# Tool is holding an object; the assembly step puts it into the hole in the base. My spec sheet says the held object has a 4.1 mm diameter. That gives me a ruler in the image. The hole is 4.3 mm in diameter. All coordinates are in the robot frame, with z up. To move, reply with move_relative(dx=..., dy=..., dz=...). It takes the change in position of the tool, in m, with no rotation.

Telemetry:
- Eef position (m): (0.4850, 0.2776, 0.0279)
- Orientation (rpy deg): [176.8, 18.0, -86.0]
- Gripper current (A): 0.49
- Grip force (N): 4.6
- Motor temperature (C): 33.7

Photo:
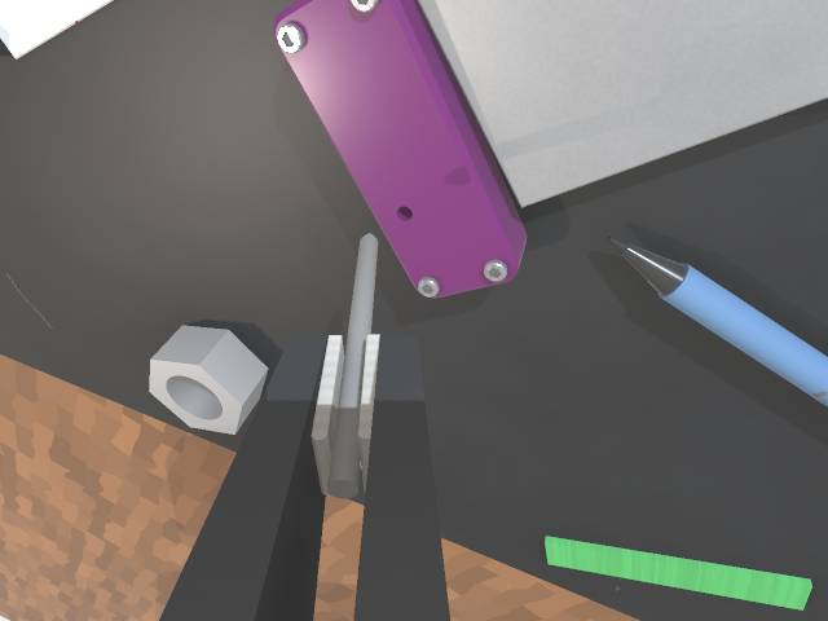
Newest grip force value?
4.6 N
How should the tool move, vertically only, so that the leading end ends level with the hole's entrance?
move_relative(dx=0.0000, dy=0.0000, dz=-0.0182)
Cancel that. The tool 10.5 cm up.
move_relative(dx=0.0000, dy=0.0000, dz=0.1050)
